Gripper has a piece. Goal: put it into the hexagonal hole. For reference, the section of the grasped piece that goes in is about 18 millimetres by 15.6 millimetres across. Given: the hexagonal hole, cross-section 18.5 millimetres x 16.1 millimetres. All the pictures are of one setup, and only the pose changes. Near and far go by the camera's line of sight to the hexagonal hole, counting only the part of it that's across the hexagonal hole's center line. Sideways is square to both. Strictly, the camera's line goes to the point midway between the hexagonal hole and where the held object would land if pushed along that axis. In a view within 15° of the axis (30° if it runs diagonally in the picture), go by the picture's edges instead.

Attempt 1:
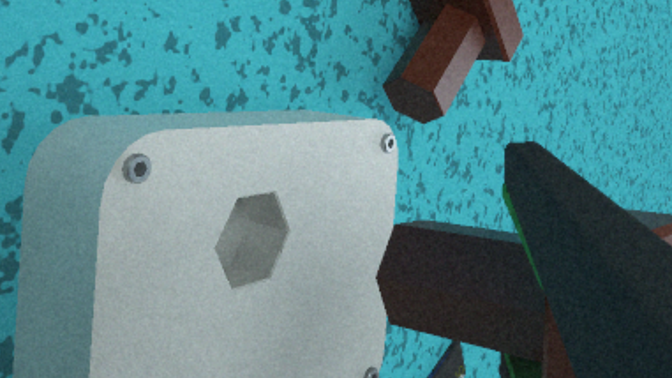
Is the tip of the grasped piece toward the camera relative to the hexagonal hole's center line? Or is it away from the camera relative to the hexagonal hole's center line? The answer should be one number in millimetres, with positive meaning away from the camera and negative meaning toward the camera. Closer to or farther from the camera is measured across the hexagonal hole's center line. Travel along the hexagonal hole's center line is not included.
4.8

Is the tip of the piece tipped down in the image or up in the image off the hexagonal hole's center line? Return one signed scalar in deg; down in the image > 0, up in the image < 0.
3

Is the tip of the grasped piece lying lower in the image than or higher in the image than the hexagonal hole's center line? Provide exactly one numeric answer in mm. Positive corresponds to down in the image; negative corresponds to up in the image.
-2.0

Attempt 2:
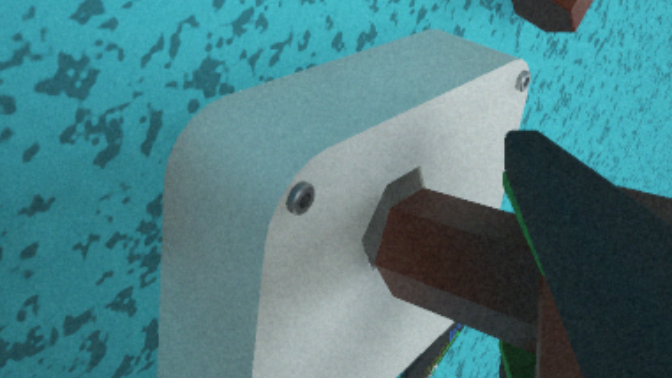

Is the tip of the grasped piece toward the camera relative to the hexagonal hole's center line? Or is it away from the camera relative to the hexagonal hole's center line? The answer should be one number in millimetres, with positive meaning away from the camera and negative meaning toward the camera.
-1.6

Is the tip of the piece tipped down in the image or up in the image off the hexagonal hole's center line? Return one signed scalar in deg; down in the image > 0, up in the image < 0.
9

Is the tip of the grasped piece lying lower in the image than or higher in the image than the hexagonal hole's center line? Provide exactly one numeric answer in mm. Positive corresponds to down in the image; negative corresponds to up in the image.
2.4

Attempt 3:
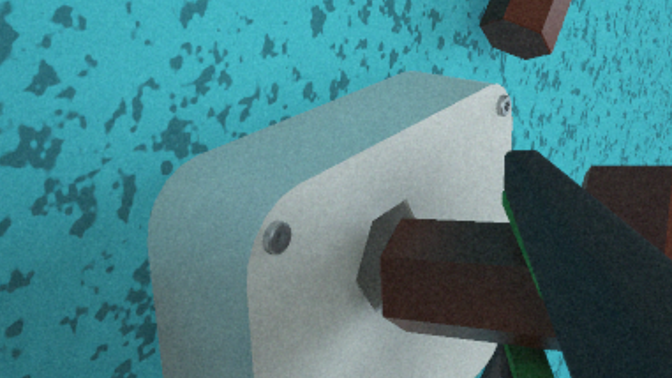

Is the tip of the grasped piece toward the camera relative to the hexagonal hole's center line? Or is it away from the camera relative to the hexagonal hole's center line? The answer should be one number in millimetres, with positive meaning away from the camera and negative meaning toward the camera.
-2.8

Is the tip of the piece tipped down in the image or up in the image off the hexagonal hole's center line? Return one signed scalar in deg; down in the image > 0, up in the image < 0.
13

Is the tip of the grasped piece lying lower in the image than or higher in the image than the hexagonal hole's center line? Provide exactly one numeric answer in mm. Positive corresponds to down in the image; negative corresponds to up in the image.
2.3
